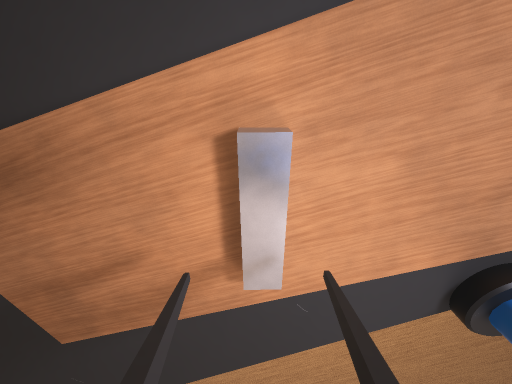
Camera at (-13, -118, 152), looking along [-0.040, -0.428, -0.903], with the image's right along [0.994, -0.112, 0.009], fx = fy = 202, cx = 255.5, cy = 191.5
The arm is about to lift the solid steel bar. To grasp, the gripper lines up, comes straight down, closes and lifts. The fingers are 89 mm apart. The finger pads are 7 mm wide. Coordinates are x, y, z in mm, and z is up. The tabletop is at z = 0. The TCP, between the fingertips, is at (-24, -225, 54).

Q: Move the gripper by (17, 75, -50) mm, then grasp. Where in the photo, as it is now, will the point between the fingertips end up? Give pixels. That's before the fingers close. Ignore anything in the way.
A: (267, 142)

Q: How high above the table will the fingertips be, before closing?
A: 4 mm

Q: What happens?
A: It swings in the fingers, since they grip too far from its center of mass.
